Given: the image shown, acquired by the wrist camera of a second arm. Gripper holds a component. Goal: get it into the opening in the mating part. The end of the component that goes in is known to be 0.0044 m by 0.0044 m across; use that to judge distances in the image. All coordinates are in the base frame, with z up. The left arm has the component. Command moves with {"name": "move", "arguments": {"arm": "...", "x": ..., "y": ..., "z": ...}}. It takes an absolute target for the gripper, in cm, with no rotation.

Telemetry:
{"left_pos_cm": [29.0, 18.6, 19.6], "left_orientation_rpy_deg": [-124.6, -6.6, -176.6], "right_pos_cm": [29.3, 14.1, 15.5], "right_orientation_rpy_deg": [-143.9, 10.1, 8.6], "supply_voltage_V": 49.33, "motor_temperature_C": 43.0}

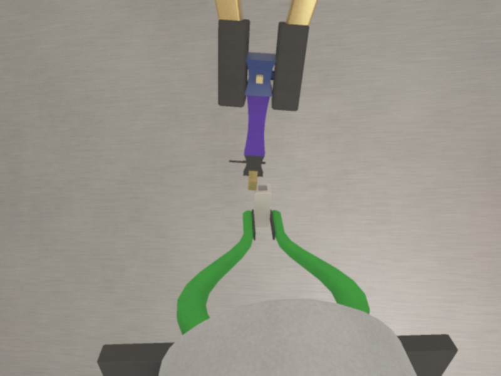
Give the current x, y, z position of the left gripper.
[29.0, 18.6, 19.6]
